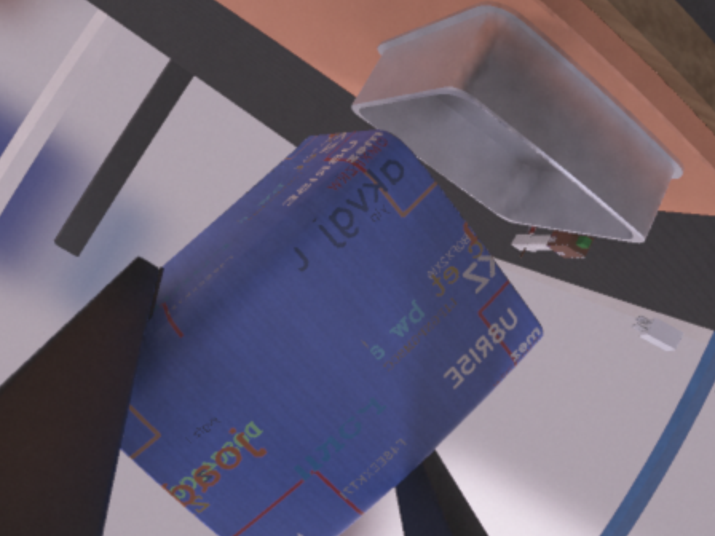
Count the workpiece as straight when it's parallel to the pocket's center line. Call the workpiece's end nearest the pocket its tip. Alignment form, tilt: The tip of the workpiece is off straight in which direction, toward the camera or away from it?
The tip is off straight by 8° away from the camera.

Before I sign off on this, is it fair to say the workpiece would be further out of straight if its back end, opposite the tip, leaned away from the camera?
No

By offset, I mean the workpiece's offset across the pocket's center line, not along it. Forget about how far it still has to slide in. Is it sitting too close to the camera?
Yes

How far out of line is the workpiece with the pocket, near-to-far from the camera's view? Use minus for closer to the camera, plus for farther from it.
-4.0 mm

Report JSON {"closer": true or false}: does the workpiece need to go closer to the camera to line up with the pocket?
{"closer": false}

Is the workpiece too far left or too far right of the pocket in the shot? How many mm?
Left, 7.7 mm

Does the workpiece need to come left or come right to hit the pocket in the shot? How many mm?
Right, 7.7 mm

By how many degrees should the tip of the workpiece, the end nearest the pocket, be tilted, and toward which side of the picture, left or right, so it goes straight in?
15° to the left

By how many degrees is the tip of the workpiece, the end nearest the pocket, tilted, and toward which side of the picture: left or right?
15° to the right

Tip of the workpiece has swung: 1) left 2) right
2
